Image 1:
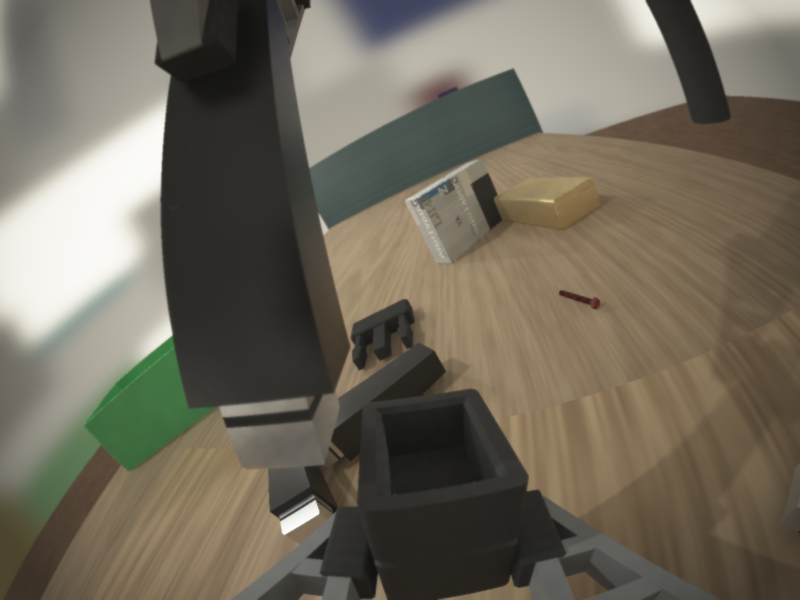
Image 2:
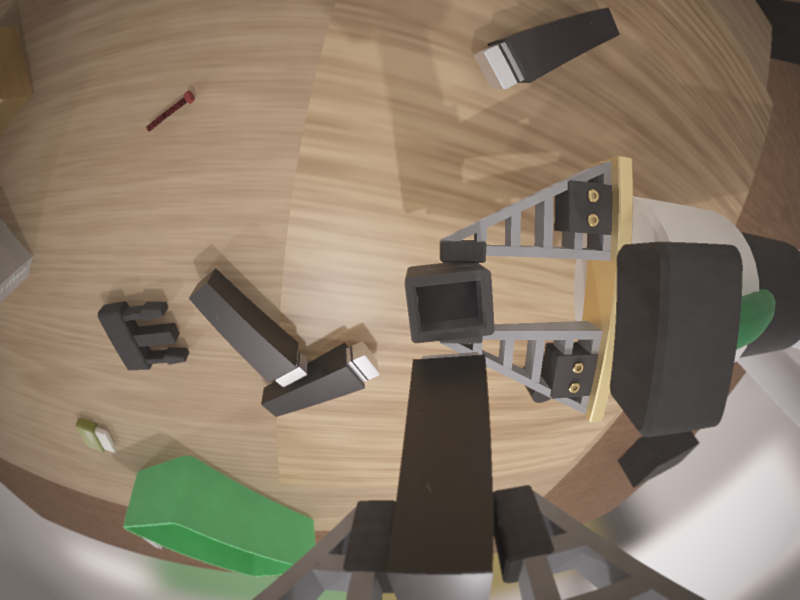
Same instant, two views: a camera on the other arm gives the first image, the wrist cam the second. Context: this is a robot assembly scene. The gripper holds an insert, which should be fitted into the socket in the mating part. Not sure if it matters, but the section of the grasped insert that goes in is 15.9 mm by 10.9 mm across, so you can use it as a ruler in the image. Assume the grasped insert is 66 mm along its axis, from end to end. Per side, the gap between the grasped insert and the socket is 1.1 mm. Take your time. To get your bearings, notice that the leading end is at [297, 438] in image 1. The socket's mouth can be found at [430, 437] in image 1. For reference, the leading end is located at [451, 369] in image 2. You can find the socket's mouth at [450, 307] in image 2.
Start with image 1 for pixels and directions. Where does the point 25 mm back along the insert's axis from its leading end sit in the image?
[253, 259]
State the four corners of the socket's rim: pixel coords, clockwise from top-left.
[381, 410], [462, 398], [498, 471], [384, 490]
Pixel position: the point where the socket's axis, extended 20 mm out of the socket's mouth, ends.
[417, 292]
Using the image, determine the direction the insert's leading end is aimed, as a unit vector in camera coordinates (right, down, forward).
[0.17, 0.98, 0.12]
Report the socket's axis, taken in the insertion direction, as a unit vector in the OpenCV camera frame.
[0.11, 0.97, 0.22]
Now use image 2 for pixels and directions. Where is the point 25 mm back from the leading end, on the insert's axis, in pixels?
[450, 421]
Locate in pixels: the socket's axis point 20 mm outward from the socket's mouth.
[459, 329]
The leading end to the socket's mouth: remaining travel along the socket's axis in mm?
1.2 mm
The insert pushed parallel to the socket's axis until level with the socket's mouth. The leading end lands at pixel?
[451, 368]
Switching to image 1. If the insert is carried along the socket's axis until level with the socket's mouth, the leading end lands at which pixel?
[299, 444]
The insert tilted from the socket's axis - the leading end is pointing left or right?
Right
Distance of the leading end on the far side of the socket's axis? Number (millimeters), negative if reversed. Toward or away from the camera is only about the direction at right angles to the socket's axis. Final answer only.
+4.1
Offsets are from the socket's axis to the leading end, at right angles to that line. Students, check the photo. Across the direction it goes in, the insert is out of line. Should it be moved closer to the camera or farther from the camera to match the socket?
Closer
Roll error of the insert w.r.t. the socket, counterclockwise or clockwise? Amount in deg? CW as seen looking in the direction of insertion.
0°
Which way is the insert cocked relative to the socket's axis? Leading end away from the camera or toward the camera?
Toward
